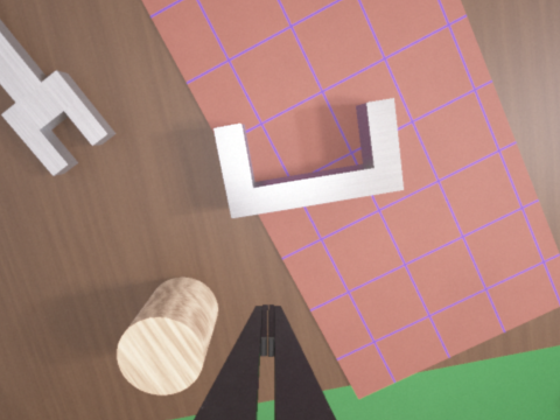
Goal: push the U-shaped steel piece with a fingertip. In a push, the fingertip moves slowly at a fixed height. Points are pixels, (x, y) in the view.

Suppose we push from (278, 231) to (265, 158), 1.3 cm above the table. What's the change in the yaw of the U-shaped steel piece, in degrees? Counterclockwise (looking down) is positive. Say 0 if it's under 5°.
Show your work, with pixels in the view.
In the view, it goes mostly up.
The center of mass is at (310, 170).
The push's line passes left of the center of mass.
Pushing up, left of the center of mass, turns it clockwise.
Answer: -28
